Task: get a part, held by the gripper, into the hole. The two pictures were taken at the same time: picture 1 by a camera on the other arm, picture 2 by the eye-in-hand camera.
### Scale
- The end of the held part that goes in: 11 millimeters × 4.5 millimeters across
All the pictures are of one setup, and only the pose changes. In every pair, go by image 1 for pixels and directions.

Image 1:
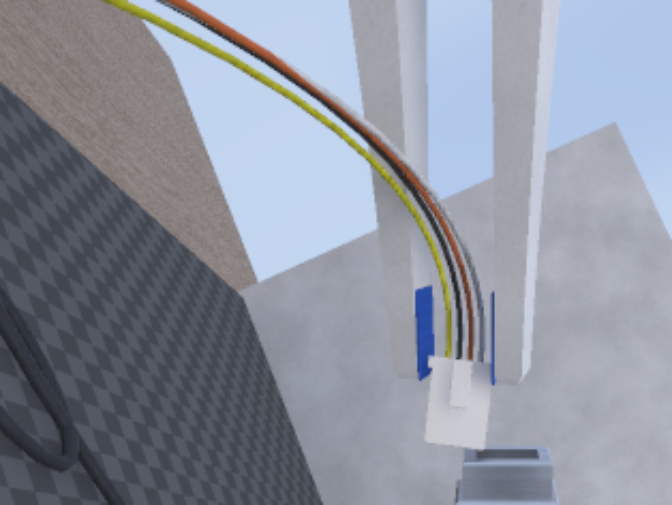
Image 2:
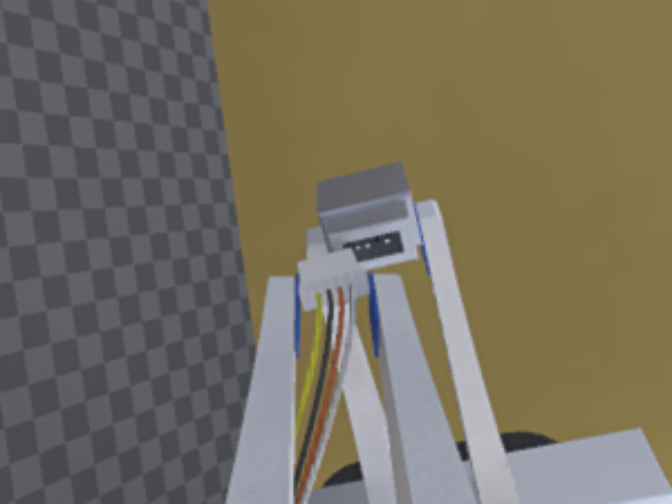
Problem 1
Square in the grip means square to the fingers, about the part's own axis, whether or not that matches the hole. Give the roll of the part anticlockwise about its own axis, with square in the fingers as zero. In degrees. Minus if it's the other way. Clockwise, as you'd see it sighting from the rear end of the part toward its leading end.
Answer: 14

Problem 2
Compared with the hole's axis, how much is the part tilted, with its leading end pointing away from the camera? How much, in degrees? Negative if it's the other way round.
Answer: -13
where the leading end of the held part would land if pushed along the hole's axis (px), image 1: [454, 454]

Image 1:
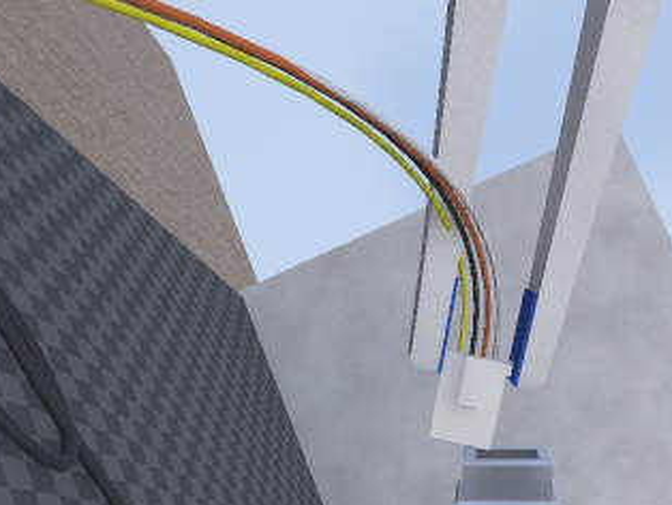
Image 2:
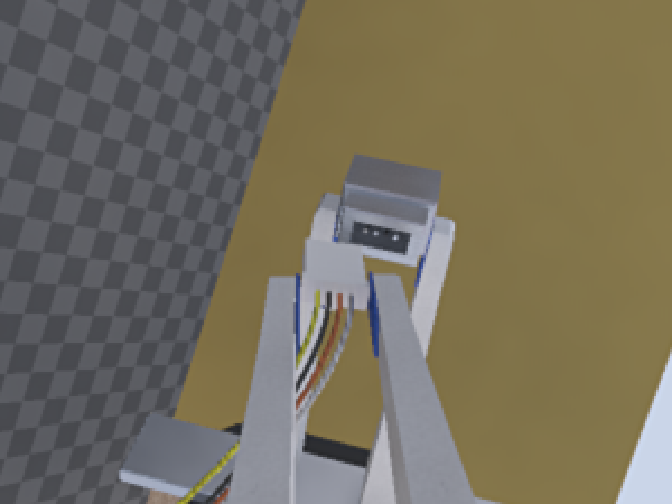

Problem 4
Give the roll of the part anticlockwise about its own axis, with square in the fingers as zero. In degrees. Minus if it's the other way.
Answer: -10

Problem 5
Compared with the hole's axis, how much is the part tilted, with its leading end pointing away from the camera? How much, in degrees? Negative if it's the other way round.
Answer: -2
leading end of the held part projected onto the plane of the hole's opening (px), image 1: [460, 459]

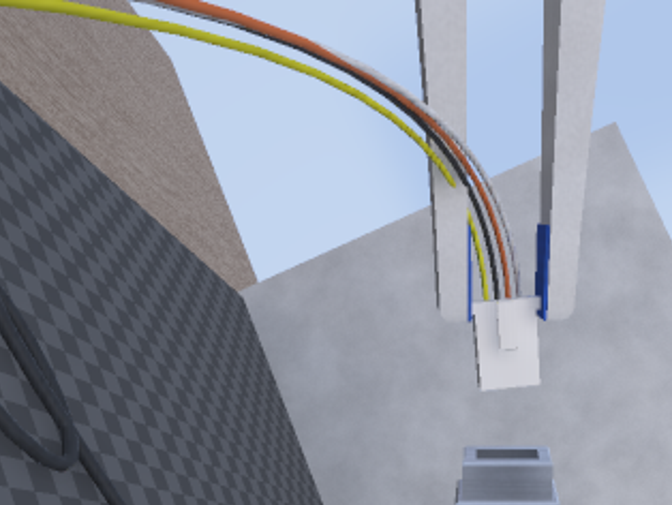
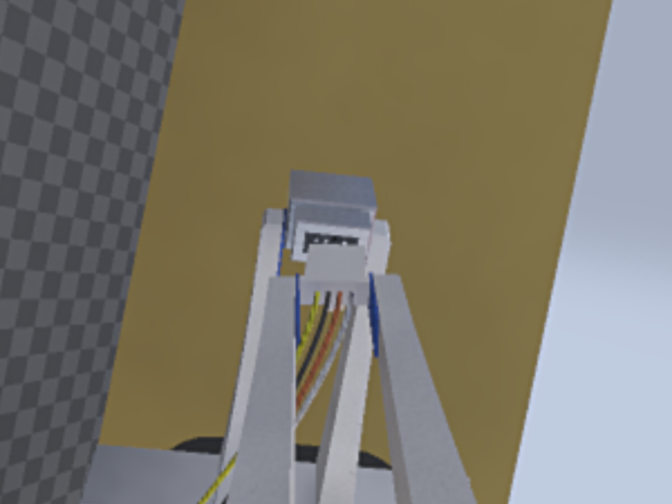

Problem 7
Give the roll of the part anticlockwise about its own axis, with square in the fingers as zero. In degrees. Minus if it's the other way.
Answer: 0

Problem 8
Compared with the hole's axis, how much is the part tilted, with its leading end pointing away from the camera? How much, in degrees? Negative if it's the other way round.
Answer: -3
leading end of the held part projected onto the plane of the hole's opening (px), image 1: [508, 446]
